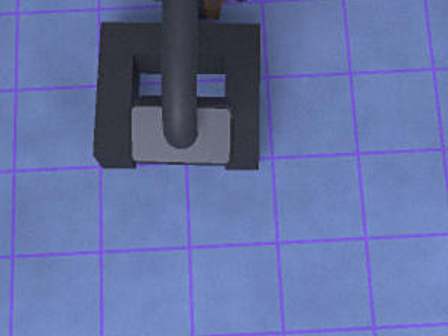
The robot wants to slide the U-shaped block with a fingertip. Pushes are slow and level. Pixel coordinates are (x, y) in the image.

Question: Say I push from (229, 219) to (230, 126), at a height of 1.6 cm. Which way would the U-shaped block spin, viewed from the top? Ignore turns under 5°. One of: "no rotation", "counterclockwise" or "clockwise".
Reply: counterclockwise
